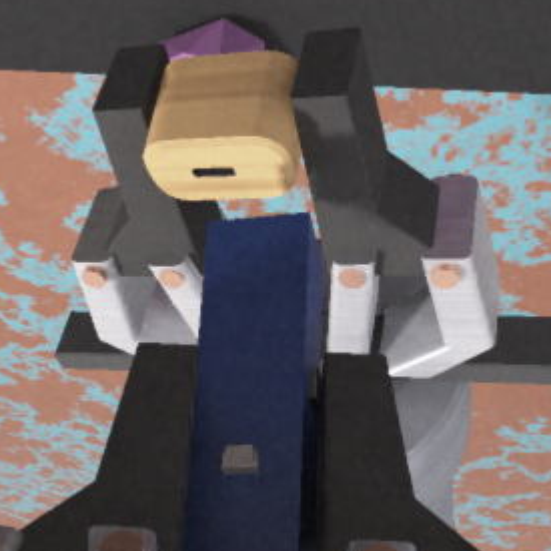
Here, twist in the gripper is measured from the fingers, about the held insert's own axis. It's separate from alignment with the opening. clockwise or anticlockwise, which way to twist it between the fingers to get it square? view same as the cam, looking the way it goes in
clockwise

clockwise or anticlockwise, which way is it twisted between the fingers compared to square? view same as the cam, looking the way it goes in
anticlockwise

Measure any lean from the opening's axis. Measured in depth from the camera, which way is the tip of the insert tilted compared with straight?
Away from the camera

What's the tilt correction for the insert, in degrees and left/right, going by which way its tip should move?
6° right

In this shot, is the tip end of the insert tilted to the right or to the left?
It's tilted to the left.

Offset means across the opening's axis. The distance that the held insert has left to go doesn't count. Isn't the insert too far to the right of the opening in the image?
Yes
